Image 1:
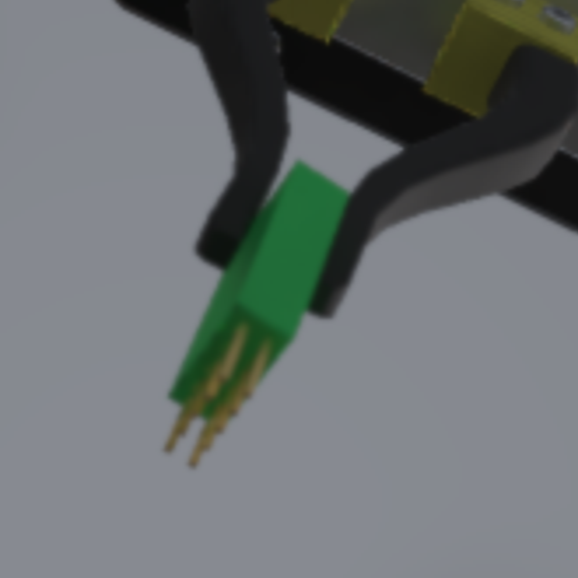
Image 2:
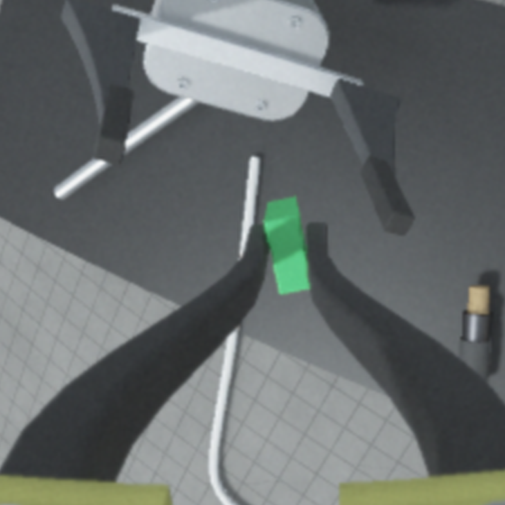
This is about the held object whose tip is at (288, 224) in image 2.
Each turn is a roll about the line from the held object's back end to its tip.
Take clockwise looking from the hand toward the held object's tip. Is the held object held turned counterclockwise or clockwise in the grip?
counterclockwise
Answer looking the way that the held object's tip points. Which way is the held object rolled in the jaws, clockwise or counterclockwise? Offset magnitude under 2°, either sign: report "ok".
counterclockwise
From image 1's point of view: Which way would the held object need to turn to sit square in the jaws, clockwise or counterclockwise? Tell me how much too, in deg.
counterclockwise, 9.3°
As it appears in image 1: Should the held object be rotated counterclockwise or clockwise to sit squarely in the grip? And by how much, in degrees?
counterclockwise, 9.3°
